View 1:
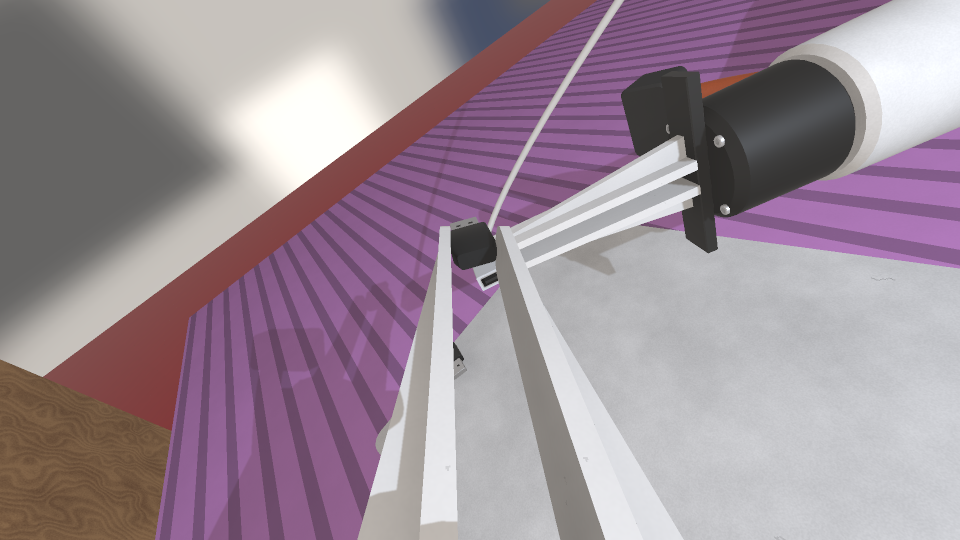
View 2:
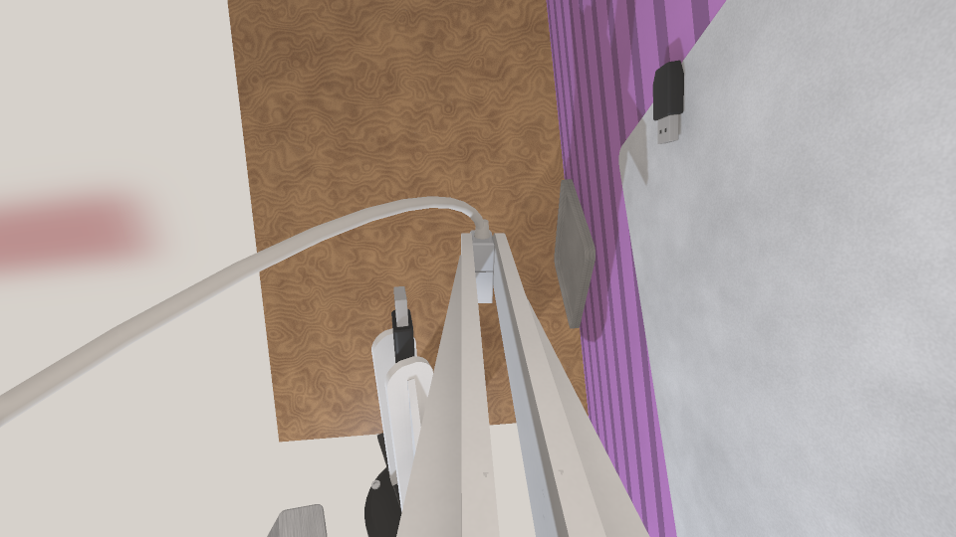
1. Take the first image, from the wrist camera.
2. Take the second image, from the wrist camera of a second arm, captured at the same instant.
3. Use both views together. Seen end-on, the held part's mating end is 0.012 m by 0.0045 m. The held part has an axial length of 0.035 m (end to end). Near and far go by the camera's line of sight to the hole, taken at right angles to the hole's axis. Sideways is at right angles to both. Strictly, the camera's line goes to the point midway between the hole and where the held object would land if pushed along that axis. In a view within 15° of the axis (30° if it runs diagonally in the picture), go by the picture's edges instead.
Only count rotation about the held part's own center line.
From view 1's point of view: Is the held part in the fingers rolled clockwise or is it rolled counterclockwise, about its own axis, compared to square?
counterclockwise

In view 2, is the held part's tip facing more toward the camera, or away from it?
toward
